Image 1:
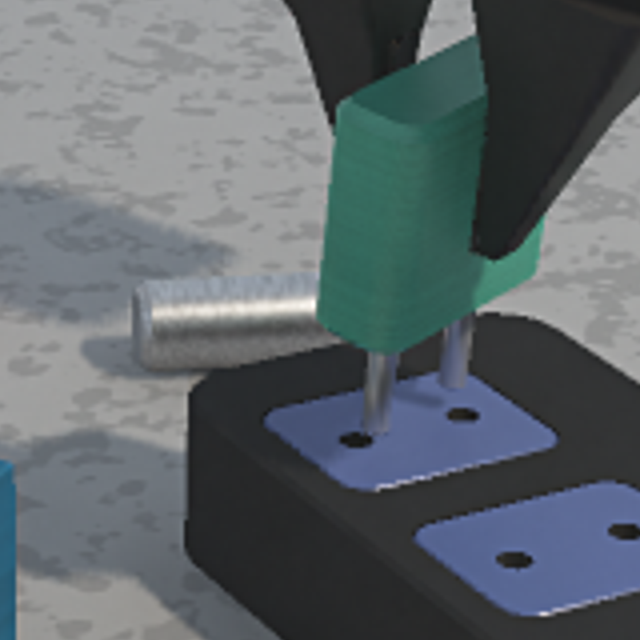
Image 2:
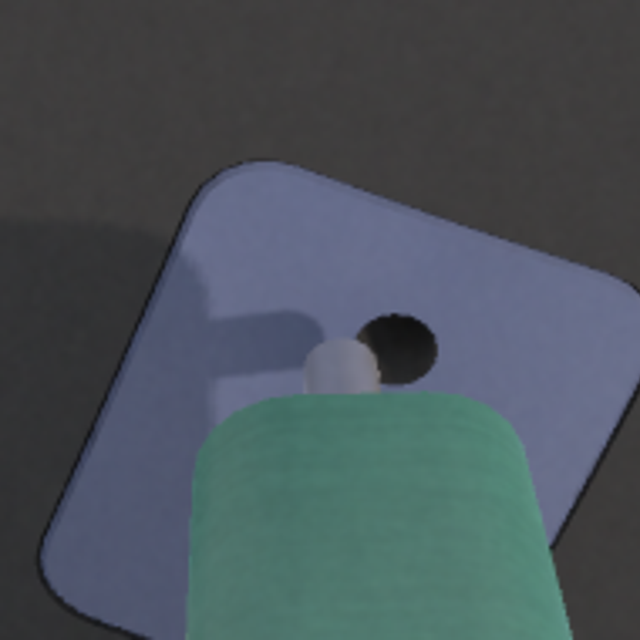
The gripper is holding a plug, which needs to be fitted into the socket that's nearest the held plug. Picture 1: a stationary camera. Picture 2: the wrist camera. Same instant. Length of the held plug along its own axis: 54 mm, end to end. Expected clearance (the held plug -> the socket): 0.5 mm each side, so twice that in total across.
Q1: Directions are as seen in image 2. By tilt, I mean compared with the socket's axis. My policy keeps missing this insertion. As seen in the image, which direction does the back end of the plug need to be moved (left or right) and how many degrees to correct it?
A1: Left, 6 degrees
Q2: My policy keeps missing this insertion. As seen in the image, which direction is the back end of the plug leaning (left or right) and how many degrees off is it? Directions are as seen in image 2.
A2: Right, 6 degrees
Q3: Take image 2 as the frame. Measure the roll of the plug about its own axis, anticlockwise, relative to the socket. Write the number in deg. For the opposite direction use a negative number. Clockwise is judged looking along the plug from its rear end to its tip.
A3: +21
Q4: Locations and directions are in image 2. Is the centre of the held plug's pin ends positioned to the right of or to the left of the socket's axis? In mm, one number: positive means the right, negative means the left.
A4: +0.1
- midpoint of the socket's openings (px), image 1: (410, 427)
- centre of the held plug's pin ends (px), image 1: (413, 406)
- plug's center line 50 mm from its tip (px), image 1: (452, 100)
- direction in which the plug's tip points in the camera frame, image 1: [-0.06, 0.77, 0.63]
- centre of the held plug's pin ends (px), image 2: (337, 489)
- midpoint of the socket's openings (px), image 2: (338, 466)
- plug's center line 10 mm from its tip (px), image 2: (344, 583)
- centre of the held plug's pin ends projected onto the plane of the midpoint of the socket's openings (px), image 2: (340, 462)
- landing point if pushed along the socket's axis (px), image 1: (412, 427)
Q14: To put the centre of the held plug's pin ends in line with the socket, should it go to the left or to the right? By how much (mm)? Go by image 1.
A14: left, 0.3 mm
